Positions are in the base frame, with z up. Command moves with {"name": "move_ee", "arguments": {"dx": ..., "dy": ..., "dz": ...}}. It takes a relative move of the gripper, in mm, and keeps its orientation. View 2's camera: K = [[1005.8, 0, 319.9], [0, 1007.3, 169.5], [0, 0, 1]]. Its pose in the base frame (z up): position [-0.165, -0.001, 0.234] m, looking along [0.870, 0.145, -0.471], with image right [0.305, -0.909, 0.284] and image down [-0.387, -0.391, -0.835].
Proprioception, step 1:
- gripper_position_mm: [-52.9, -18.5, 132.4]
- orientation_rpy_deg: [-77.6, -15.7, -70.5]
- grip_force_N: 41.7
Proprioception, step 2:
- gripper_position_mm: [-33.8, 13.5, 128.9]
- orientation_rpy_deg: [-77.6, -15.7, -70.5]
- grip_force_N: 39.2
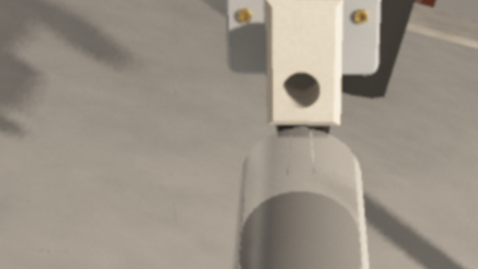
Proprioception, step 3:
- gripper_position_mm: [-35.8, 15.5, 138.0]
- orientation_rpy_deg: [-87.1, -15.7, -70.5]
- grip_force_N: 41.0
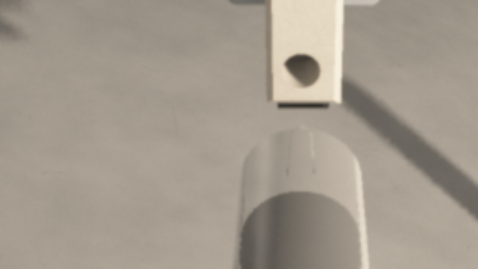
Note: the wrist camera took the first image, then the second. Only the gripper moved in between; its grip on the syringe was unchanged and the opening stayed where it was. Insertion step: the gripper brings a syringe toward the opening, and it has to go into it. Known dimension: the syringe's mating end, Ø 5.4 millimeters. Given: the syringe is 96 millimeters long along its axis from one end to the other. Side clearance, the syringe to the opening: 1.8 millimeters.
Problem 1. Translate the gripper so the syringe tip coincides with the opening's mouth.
{"name": "move_ee", "arguments": {"dx": 27.7, "dy": 10.1, "dz": 1.2}}

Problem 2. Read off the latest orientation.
[-87.1, -15.7, -70.5]

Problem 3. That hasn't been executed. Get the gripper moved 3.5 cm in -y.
{"name": "move_ee", "arguments": {"dx": 0.0, "dy": -35.0, "dz": 0.0}}
